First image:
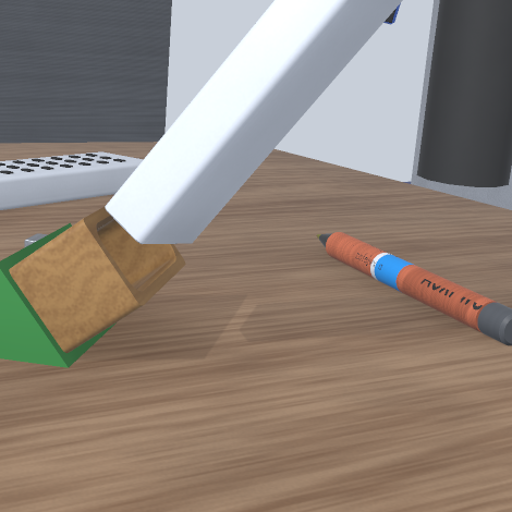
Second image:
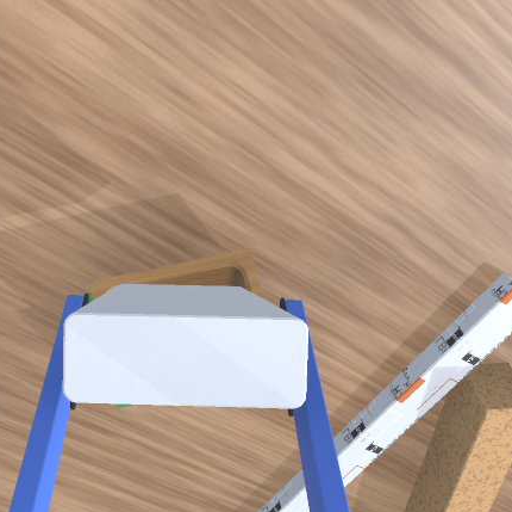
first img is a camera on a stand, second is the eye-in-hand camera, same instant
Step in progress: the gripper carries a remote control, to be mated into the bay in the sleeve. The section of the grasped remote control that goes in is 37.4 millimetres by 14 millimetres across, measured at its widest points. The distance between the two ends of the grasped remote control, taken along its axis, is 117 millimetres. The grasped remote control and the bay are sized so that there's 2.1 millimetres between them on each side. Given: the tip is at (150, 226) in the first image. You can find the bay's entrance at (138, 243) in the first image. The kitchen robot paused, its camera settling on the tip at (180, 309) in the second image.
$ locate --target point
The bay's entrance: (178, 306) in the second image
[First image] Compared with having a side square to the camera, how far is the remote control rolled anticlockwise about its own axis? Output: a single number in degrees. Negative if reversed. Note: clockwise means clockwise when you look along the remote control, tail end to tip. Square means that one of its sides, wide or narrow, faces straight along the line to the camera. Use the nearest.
-18
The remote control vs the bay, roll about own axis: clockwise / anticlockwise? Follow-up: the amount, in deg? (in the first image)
clockwise, 14 degrees
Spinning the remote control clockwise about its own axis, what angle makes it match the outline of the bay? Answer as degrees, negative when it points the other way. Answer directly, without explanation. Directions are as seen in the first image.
-14
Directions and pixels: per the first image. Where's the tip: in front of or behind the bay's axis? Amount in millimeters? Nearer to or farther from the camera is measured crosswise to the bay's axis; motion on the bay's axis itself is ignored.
0.0 mm
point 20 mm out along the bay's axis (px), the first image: (199, 203)
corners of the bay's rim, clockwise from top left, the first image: (95, 229), (140, 202), (176, 255), (136, 290)
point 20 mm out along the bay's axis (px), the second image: (178, 290)
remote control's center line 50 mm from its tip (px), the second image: (181, 323)
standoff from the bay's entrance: 5.3 mm
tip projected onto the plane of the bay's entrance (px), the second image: (180, 312)
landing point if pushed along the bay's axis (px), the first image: (134, 236)
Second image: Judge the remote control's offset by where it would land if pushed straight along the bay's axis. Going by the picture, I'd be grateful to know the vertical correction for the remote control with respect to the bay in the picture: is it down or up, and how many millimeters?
Up, 2.0 mm
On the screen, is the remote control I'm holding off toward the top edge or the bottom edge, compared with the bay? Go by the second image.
bottom
